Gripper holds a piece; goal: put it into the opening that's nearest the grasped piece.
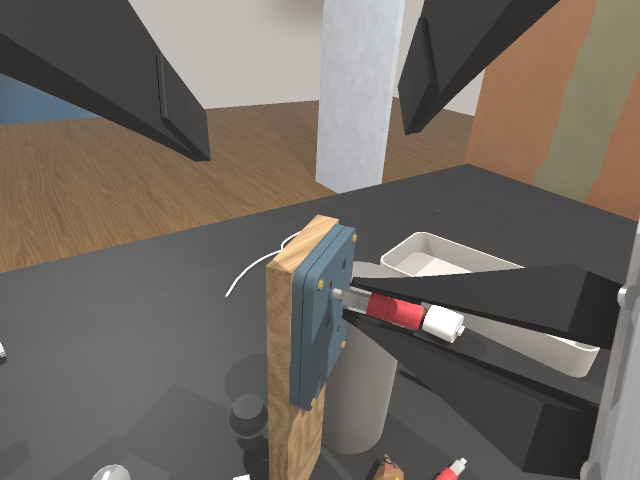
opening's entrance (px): (330, 285)
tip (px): (332, 292)
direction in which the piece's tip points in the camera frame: [-0.94, -0.25, 0.25]
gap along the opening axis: 1.8 mm
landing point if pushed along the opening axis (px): (329, 291)
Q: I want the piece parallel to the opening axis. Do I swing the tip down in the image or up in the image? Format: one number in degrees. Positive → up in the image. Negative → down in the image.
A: -1
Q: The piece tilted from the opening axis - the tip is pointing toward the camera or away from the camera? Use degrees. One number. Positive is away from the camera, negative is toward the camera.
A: -4
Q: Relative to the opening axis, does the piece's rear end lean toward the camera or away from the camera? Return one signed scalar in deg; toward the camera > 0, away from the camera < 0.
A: -4
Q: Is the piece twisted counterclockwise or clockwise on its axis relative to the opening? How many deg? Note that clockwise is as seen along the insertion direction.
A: Can't tell exactly from this view: probably between 56° clockwise and 4° clockwise. I'd look again from closer, or from another side.
